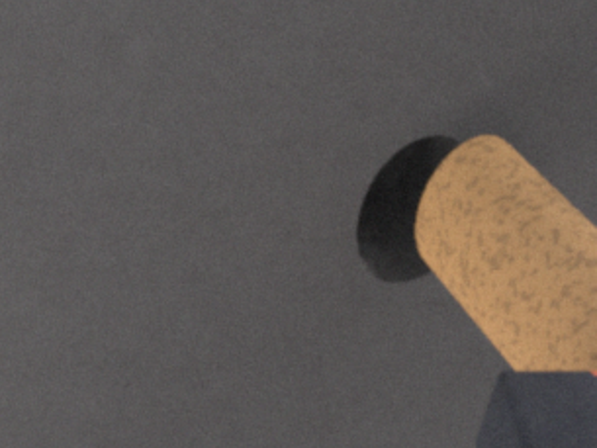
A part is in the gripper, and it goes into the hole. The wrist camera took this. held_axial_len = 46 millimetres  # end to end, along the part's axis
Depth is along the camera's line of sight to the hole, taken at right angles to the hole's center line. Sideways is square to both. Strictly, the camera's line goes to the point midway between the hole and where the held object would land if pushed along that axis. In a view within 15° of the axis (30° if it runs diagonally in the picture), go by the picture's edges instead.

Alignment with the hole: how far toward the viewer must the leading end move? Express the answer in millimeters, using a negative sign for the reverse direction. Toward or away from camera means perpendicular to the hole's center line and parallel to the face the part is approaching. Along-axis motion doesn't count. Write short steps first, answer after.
Leading end at [466, 204], hole at [416, 211]
Gap along the axis ≈ 3.6 mm
Pushed straight in, it lands at [451, 184]
Its miss has a component of 4.5 px toward the viewer
Scale that way ≈ 10.02 px/mm
Offset = 4.5 / 10.02 = 0.4 mm
Final answer: -0.4
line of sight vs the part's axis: 37 degrees
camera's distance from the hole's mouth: 14.9 cm
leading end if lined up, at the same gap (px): [430, 231]
